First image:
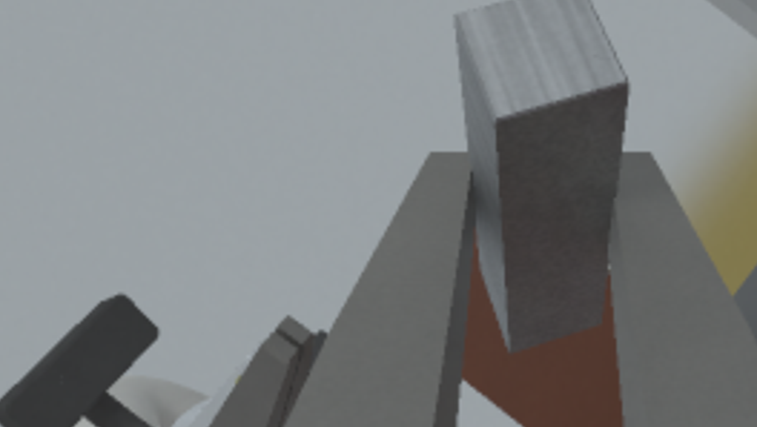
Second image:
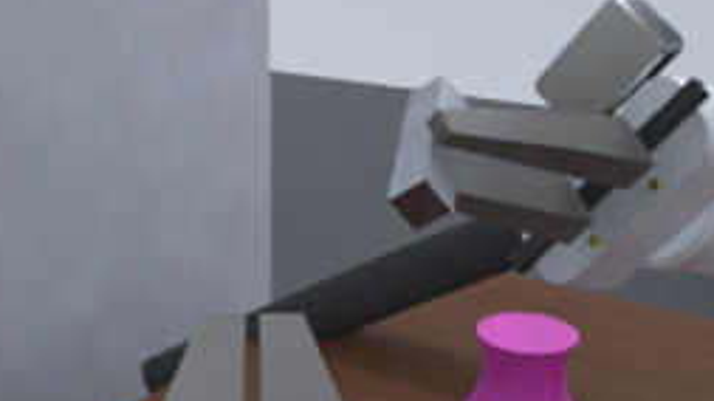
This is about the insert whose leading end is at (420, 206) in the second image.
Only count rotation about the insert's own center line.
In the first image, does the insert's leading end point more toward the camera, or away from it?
away
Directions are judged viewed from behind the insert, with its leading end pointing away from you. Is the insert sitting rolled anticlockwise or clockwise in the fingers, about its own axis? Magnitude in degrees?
anticlockwise, 19 degrees
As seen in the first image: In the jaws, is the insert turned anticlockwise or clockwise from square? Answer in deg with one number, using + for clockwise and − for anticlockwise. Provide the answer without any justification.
-19
